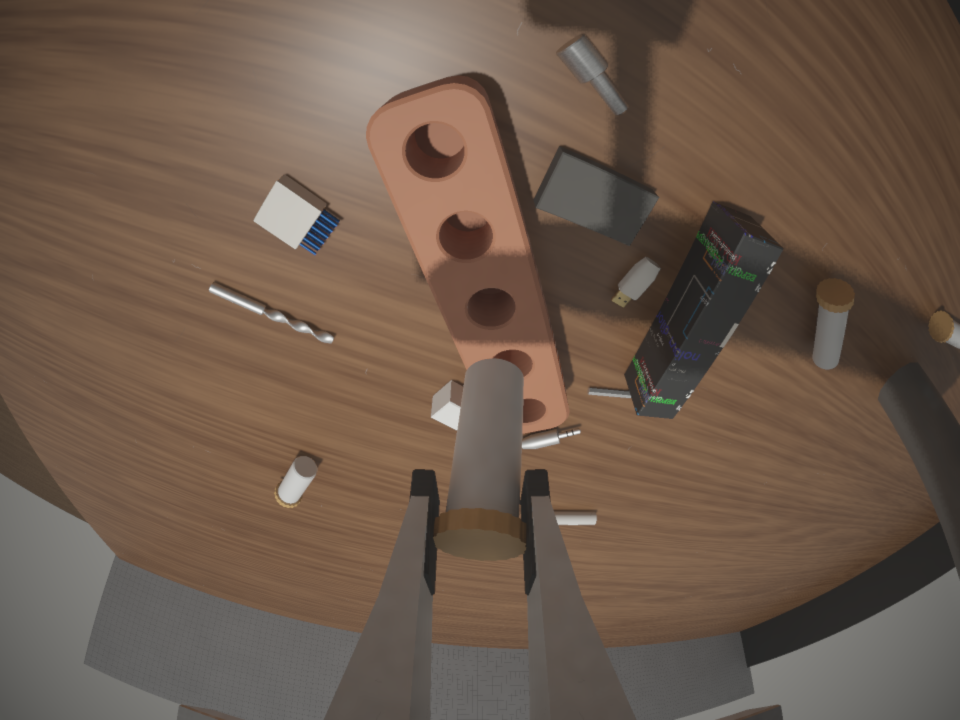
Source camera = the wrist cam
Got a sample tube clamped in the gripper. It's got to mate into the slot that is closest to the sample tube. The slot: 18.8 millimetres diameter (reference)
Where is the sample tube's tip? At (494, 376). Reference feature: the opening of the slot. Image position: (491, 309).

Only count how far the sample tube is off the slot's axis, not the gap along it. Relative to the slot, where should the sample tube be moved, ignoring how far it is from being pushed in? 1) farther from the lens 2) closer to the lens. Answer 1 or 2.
1
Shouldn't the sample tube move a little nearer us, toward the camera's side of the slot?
No
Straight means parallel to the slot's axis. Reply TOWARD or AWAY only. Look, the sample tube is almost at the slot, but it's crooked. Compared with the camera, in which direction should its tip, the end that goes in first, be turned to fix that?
AWAY
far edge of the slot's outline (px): (492, 328)
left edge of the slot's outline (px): (467, 310)
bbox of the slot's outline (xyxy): [467, 289, 515, 328]
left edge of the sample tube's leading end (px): (468, 376)
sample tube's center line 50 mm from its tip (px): (480, 531)
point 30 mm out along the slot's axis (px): (493, 363)
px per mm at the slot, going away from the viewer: 2.1
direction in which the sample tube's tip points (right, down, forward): [0.09, -0.71, 0.70]
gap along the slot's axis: 41.7 mm
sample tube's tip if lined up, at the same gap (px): (493, 388)
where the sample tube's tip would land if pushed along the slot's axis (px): (491, 298)
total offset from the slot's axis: 5.4 mm
